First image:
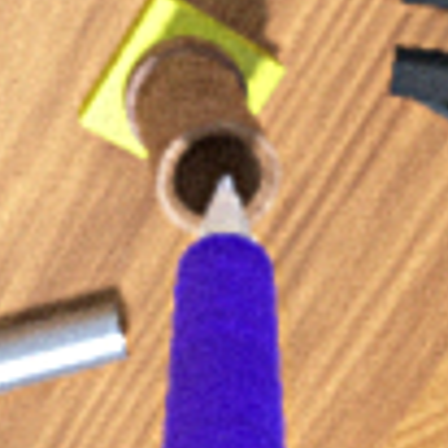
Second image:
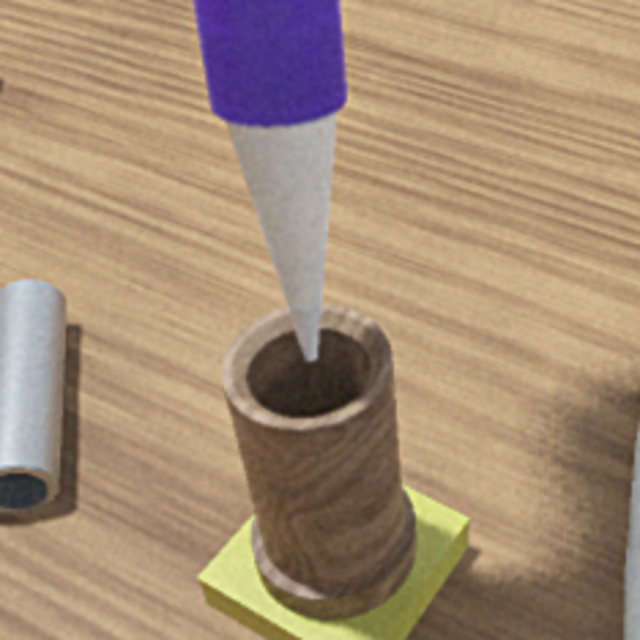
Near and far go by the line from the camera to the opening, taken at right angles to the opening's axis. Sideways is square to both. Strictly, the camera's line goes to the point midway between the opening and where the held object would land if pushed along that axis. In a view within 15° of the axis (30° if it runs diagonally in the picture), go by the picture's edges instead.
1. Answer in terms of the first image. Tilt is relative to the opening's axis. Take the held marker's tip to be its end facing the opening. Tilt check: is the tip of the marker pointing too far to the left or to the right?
right
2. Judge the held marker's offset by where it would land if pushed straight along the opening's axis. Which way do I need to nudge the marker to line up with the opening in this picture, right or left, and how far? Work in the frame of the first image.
Left, 1.1 mm
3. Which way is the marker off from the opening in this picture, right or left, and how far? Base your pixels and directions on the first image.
Right, 1.1 mm
